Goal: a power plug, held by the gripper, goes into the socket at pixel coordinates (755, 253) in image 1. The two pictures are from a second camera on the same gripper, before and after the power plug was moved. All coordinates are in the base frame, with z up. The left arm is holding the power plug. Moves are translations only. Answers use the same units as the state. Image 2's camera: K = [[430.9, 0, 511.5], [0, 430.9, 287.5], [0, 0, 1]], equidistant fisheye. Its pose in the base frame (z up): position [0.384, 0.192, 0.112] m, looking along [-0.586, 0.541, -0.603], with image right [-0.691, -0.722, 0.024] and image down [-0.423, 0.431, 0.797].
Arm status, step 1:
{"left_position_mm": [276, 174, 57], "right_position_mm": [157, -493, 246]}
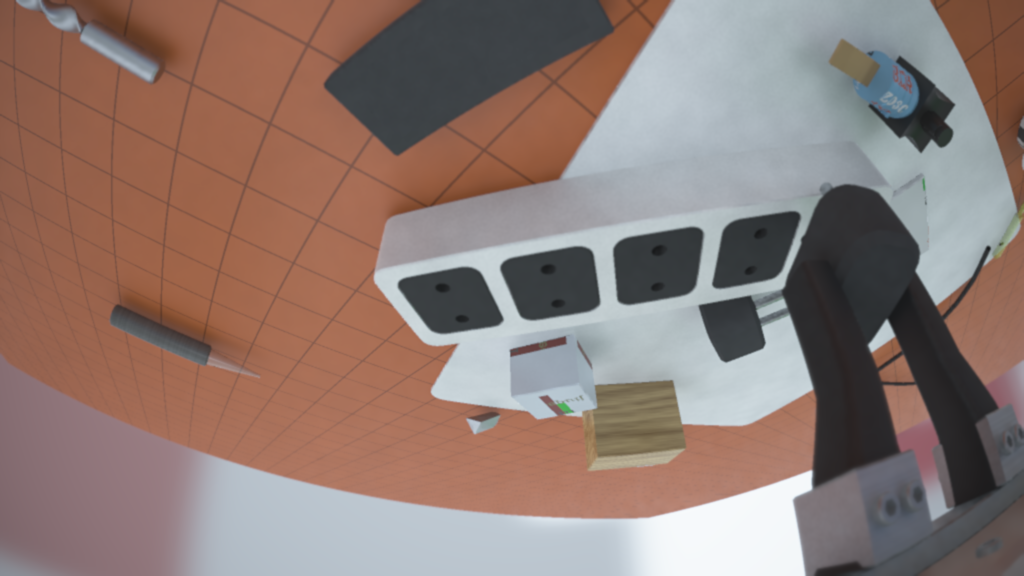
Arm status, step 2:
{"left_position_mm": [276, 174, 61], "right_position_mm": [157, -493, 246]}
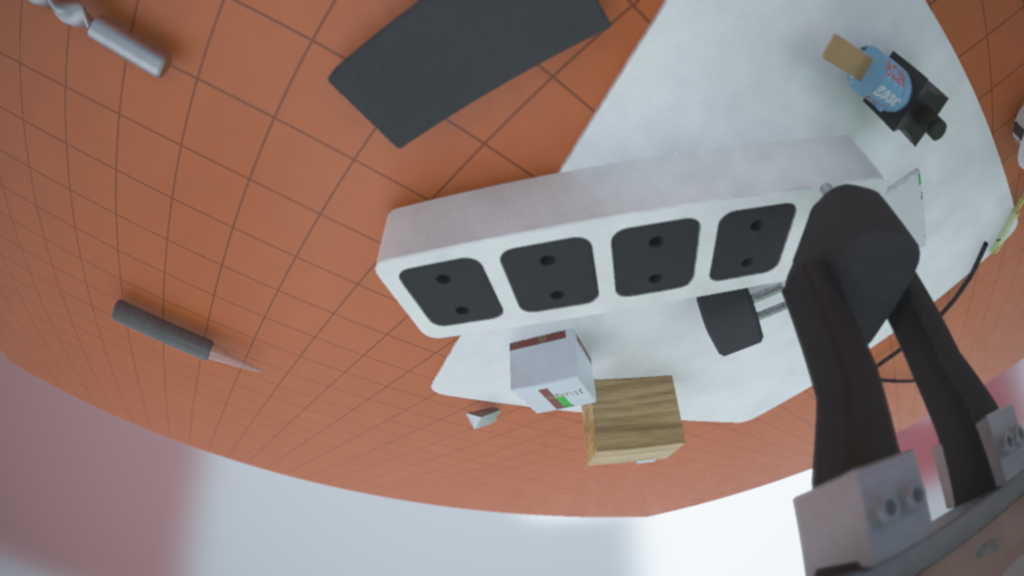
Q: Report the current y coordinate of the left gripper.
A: 174
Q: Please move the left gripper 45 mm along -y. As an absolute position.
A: [276, 129, 61]
